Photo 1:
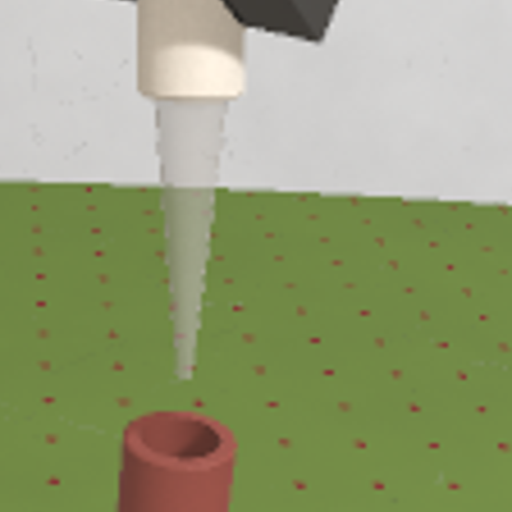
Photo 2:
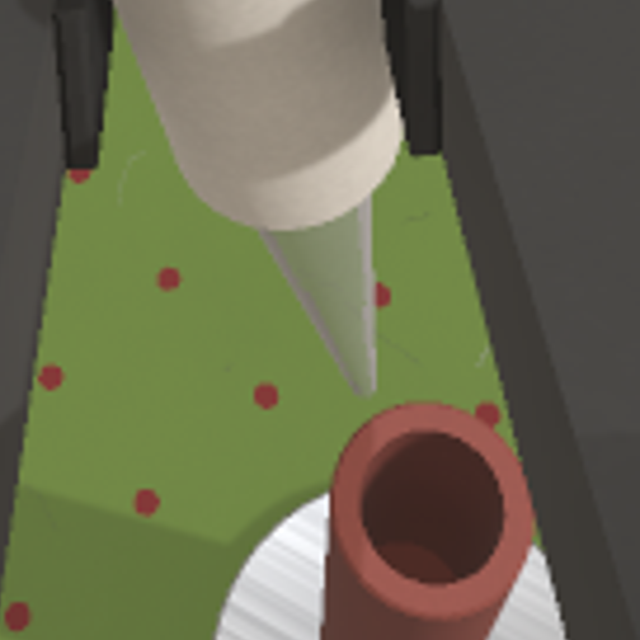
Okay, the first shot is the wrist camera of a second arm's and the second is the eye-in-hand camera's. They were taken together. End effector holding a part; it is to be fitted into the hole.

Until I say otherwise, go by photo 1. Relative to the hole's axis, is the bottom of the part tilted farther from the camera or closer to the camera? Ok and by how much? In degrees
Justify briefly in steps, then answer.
If it were straight, the part would be seen about 62° from end-on
It's seen about 72° from end-on
Its tail end leans 72 - 62 = 10° farther from the camera, so its bottom points closer to the camera
=> 10 degrees closer
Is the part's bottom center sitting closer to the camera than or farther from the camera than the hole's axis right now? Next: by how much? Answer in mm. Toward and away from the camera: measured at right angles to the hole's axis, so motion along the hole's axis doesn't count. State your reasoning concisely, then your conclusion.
Photo 1: bottom at x=184, y=378, hole at x=180, y=437
Photo 2: bottom at x=363, y=384, hole at x=431, y=505
Let g be the gap along the axis, d the offset away from photo 1's camera, and s the offset to the right in photo 1
s ≈ -0.3 mm
In photo 1 it looks 9.7 mm out along the axis: 0.87 g + 0.5 d = 9.7
In photo 2 it looks -8.5 mm across the axis (right is positive): -0.77 d + 0.63 s = -8.5
Solving: g = 4.9 mm, d = 10.8 mm
=> 10.8 mm farther
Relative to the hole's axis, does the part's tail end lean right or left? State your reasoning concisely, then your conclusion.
Bottom at x=184, y=378
50 mm back along its center line: x=190, y=72
If it were straight, that would be at x=213, y=83
The difference has a component of 23.5 px left
At about 6.59 px/mm, that's 23.5 / 6.59 = 3.6 mm
Its tail end leans asin(3.6 / 50) = 4° that way, so its bottom points right
=> Left
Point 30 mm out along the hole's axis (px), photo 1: x=197, y=264
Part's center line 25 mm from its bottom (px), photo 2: x=327, y=261
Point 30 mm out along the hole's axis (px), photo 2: x=457, y=409
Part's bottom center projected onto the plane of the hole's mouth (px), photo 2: x=362, y=401
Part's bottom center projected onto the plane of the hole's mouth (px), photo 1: x=181, y=405
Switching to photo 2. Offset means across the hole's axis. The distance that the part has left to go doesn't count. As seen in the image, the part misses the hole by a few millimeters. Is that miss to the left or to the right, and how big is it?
To the left, 5.6 mm
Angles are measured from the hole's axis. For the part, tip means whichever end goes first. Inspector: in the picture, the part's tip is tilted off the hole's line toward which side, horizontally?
Right
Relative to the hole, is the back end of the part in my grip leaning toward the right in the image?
No
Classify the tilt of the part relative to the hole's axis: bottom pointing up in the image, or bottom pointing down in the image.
Down
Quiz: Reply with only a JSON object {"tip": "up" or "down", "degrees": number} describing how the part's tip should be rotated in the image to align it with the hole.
{"tip": "up", "degrees": 6}
